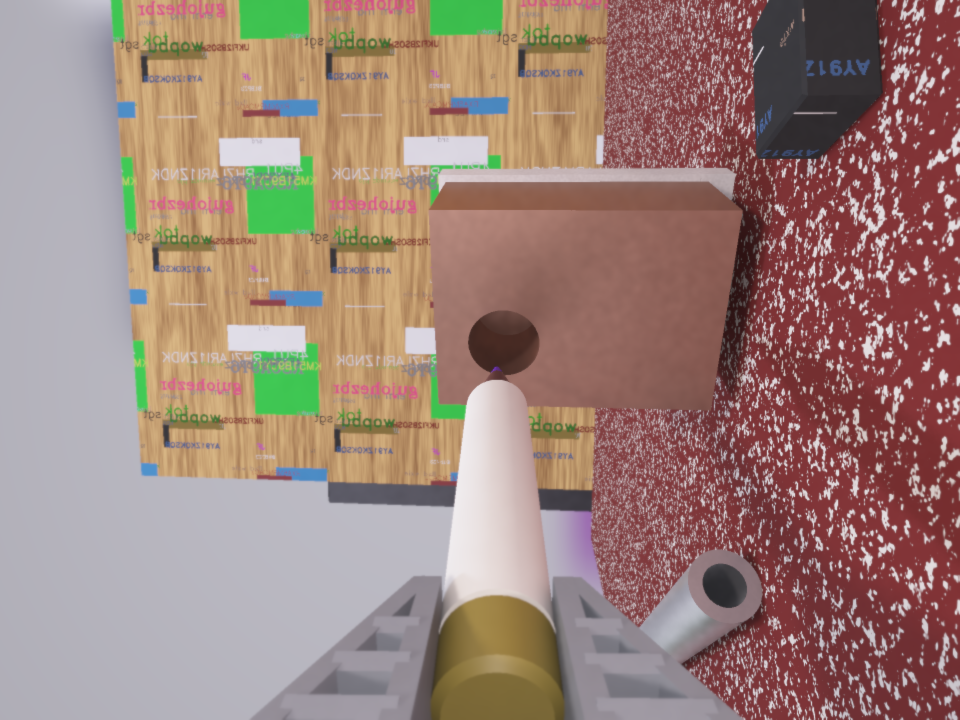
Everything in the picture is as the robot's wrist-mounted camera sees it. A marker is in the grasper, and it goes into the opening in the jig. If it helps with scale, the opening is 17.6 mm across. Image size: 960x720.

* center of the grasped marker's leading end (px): [496, 369]
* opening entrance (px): [503, 343]
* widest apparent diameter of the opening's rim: 71 px
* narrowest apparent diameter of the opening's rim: 64 px
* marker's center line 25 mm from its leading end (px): [496, 406]
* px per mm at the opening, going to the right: 4.1
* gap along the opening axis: 6.7 mm
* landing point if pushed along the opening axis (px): [498, 356]
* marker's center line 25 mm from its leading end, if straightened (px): [490, 424]
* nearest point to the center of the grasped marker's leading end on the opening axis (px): [502, 355]

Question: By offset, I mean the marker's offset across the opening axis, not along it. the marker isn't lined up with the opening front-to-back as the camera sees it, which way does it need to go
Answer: forward, toward the camera

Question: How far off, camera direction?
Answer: 3.8 mm too far from the camera.

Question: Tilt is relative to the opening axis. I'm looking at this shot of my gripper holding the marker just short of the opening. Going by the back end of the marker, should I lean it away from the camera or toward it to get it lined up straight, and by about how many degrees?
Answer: Away from the camera, 10°

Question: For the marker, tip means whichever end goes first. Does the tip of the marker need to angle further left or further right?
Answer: Further right

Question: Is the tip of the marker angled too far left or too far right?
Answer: Too far left
